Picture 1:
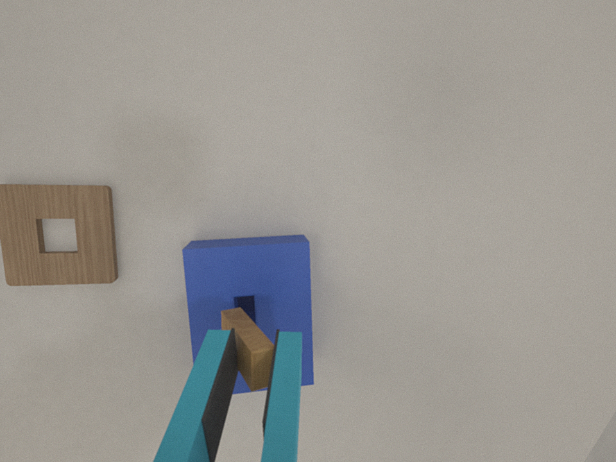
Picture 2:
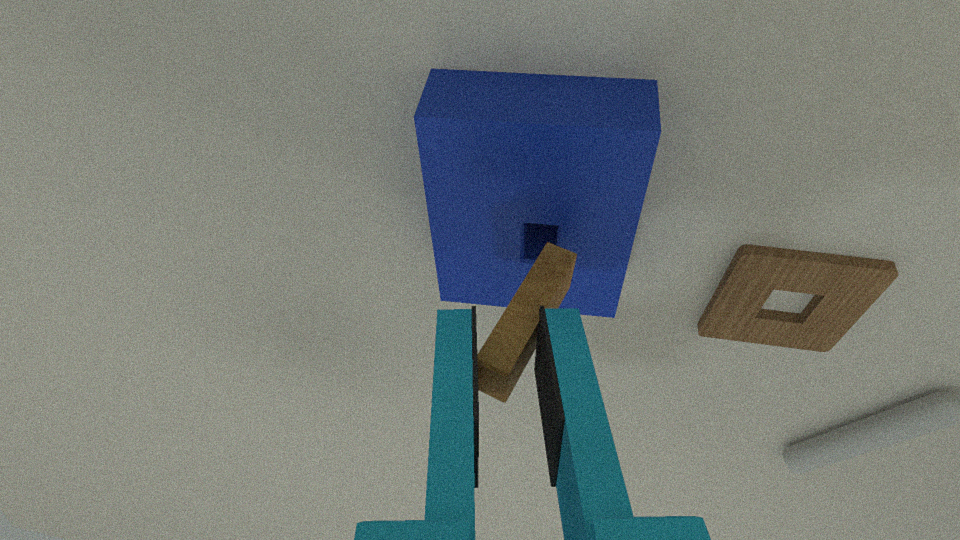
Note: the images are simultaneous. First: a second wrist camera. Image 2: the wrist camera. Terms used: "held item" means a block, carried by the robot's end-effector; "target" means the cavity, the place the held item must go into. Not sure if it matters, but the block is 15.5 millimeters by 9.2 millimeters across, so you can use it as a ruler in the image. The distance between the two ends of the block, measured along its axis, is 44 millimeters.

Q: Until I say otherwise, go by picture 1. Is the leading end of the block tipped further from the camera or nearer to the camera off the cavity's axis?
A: Further
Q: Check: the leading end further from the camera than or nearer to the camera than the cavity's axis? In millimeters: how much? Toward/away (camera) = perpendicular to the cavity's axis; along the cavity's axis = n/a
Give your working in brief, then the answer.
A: Picture 1: leading end at [230, 324], cavity at [245, 312]
Picture 2: leading end at [559, 263], cavity at [539, 244]
Let g be the gap along the axis, d the offset away from picture 1's camera, and s the offset to the right in picture 1
s ≈ -6.0 mm
In picture 1 it looks 5.7 mm out along the axis: 0.39 g + 0.92 d + 0.04 s = 5.7
In picture 2 it looks 4.8 mm out along the axis: 0.74 g - 0.66 d - 0.11 s = 4.8
Solving: g = 8.2 mm, d = 3.0 mm
Answer: Further, 3.0 mm
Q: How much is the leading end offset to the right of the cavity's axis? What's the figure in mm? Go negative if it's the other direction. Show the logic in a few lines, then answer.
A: Leading end at [230, 324], cavity at [245, 312]
Gap along the axis ≈ 8.2 mm
Pushed straight in, it lands at [232, 317]
Its miss has a component of 12.2 px to the left
Scale that way ≈ 2.03 px/mm
Offset = 12.2 / 2.03 = 6.0 mm
Answer: -6.0
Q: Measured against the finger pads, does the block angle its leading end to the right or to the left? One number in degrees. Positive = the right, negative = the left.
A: -30
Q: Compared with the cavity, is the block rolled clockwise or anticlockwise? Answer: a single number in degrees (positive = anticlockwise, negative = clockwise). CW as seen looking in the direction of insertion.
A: -3
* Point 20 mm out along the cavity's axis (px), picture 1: [243, 330]
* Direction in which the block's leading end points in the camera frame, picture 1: [-0.48, -0.13, 0.87]
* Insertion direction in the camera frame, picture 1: [-0.15, -0.16, 0.98]
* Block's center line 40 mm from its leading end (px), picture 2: [496, 371]
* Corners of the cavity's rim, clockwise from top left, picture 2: [523, 224], [558, 227], [554, 263], [522, 260]
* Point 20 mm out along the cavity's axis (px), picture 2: [534, 297]
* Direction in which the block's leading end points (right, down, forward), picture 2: [0.48, -0.69, 0.55]
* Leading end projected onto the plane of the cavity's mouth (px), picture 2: [561, 242]
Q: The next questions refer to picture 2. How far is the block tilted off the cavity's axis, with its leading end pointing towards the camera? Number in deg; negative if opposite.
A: 0
